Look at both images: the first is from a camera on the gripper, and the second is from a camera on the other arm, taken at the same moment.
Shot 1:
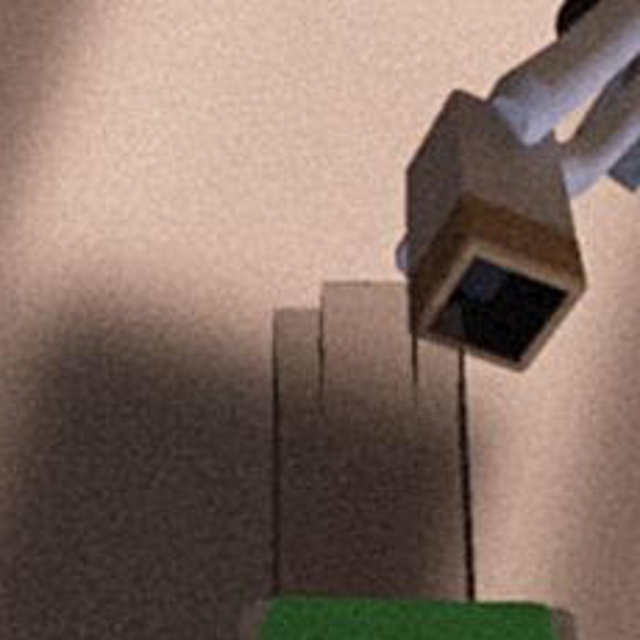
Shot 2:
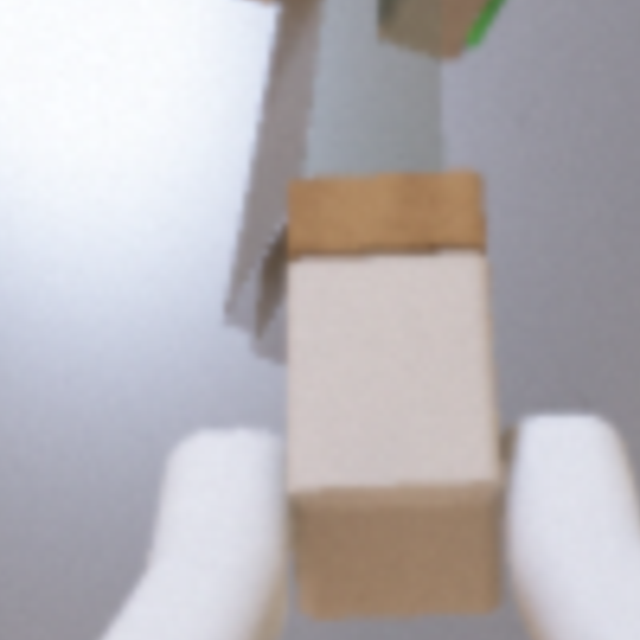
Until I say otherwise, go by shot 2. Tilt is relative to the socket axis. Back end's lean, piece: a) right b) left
a
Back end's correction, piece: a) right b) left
b
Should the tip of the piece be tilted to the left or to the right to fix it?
The tip should be tilted to the right.
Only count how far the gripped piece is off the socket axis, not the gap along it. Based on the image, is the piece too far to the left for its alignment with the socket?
Yes
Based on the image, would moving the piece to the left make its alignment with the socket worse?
Yes
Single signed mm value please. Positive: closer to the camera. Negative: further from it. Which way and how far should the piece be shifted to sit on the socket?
9.7
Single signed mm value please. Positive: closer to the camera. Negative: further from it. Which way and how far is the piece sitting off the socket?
-9.7
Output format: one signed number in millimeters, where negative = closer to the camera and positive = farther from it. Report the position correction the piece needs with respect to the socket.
-9.7
